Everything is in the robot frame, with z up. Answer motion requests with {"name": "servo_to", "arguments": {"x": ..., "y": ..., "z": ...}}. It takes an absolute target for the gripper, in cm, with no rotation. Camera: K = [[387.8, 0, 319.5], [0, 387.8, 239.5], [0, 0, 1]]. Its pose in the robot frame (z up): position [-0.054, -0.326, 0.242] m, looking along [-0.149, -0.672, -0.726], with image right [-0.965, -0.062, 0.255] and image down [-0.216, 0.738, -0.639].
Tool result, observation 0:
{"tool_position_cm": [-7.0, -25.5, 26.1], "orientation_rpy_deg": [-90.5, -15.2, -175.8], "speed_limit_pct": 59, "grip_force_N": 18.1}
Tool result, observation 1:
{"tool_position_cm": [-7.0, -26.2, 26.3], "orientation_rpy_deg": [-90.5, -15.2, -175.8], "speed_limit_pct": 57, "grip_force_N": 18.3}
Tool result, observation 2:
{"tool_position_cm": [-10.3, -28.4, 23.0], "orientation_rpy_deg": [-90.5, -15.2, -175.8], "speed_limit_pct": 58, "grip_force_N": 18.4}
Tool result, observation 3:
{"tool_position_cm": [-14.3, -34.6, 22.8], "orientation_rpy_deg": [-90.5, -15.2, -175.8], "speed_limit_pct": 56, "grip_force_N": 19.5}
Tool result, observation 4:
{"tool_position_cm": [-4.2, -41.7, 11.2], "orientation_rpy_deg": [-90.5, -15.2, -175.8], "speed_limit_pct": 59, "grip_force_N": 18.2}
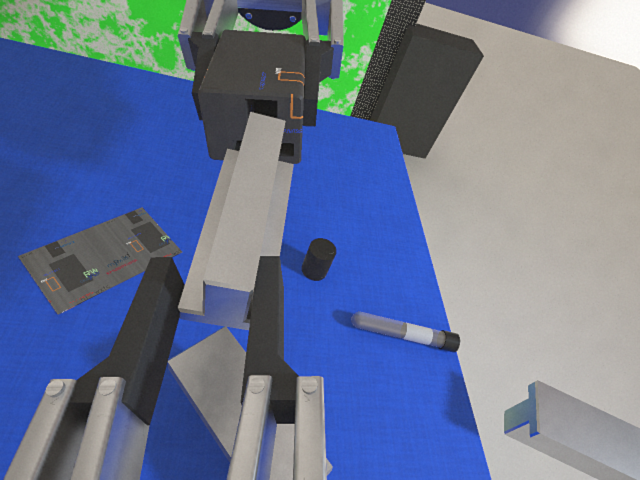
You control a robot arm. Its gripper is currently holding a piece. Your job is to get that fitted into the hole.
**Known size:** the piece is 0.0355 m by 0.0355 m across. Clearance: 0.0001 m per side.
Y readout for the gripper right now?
-41.7 cm
